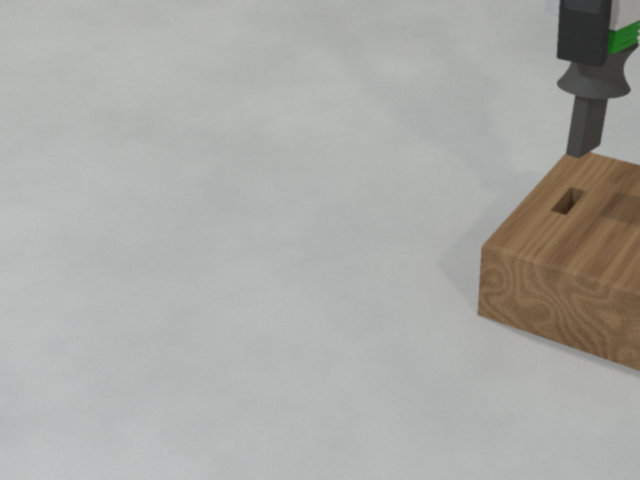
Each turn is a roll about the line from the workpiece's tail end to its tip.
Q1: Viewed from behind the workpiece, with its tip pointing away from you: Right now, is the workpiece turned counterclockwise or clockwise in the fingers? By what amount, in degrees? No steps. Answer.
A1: Clockwise, 7°
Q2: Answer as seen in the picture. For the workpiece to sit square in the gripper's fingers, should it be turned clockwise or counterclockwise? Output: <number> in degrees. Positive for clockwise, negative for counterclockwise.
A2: -7
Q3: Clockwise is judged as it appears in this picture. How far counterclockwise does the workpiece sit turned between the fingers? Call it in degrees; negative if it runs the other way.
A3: -7
